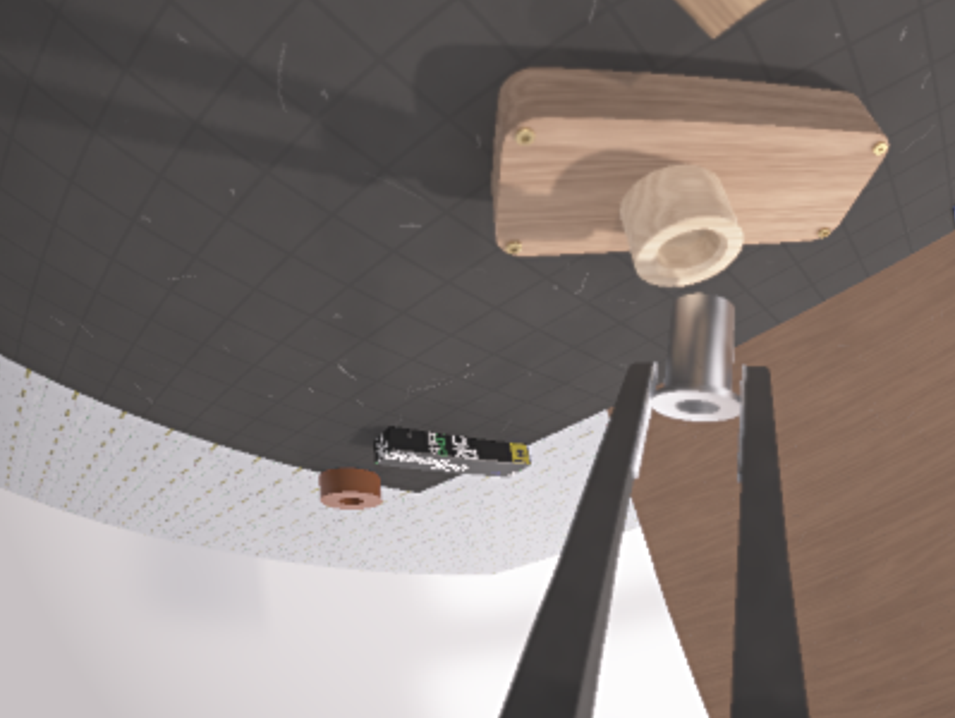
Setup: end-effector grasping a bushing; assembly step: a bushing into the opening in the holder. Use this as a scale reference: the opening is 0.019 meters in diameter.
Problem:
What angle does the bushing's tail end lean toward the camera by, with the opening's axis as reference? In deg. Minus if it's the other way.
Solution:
2
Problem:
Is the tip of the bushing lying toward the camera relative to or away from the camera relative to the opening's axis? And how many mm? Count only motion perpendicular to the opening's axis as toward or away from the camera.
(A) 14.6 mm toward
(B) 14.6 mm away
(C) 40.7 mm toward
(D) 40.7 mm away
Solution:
B
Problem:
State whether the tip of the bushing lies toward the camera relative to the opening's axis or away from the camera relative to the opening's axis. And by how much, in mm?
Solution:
Away, 14.6 mm
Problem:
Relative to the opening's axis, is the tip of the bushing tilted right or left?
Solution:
Right
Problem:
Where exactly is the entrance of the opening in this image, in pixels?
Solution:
[690, 254]
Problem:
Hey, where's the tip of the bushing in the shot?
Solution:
[703, 309]
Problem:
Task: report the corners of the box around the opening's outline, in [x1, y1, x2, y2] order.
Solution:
[658, 233, 722, 274]
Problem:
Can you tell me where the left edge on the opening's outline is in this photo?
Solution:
[659, 265]
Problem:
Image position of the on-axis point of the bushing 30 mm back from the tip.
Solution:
[697, 405]
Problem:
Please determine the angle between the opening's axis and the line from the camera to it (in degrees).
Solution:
57 degrees
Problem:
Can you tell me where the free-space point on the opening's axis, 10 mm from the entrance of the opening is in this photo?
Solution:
[700, 283]
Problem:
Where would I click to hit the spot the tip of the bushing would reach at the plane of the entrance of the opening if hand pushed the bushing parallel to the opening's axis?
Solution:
[693, 281]
